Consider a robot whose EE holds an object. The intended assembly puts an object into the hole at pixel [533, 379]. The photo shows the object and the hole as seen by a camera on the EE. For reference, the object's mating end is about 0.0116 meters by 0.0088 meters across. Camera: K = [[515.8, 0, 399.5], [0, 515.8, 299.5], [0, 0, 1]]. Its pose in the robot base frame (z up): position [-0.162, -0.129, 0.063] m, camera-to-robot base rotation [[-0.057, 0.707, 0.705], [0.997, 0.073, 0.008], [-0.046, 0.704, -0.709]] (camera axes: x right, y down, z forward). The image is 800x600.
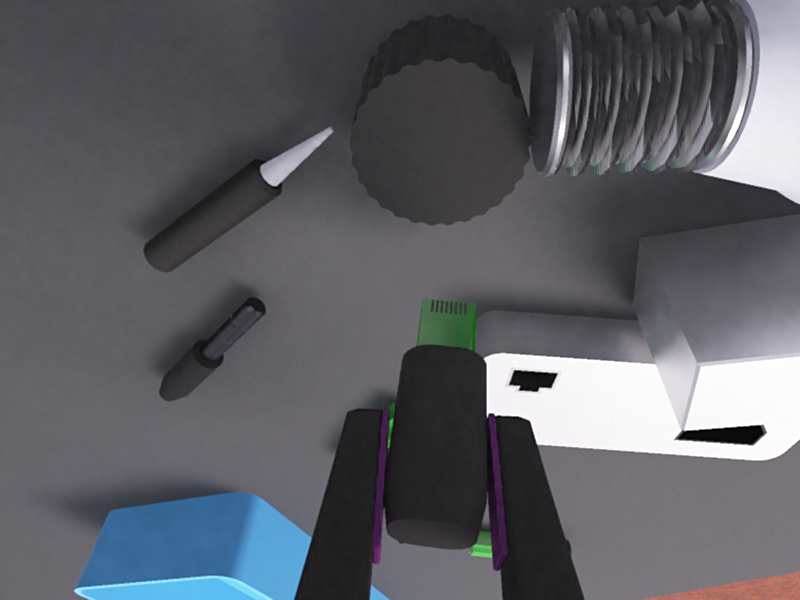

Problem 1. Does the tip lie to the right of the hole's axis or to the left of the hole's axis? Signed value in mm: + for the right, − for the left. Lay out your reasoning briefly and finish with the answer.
Tip at [448, 310], hole at [533, 379]
Gap along the axis ≈ 8.8 mm
Pushed straight in, it lands at [447, 283]
Its miss has a component of 74.0 px to the left
Scale that way ≈ 3.96 px/mm
Offset = 74.0 / 3.96 = 18.7 mm
Answer: -18.7
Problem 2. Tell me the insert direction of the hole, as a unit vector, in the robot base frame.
[0.00, 0.00, -1.00]
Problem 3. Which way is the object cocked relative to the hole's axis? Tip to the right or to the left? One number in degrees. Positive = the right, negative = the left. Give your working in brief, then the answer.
Tip at [448, 310]
30 mm back along its center line: [439, 430]
If it were straight, that would be at [451, 430]
The difference has a component of 11.9 px to the left
At about 5.55 px/mm, that's 11.9 / 5.55 = 2.1 mm
Its rear end leans asin(2.1 / 30) = 4° that way, so its tip points to the right
Answer: +4
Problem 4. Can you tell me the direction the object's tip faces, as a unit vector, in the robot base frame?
[-0.01, 0.07, -1.00]
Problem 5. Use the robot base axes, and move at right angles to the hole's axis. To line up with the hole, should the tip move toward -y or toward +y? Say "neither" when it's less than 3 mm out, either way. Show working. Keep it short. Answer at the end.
Move to the right ≈ 18.7 mm, along [-0.25, 0.97, 0.00]
Move away from the viewer ≈ 39.9 mm, along [0.97, 0.25, 0.00]
y: 18.7 × 0.97 + 39.9 × 0.25 = 28.1 mm
Answer: +y
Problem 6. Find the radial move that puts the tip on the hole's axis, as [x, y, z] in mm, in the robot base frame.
[33.9, 28.2, 0.0]
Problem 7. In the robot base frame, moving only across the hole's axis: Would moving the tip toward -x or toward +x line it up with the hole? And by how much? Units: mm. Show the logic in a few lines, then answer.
Move to the right ≈ 18.7 mm, along [-0.25, 0.97, 0.00]
Move away from the viewer ≈ 39.9 mm, along [0.97, 0.25, 0.00]
x: 18.7 × -0.25 + 39.9 × 0.97 = 34.0 mm
Answer: +x, 34.0 mm
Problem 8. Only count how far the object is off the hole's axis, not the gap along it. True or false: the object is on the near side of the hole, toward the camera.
True
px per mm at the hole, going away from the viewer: 2.1
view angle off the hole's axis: 54°
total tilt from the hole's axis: 4°
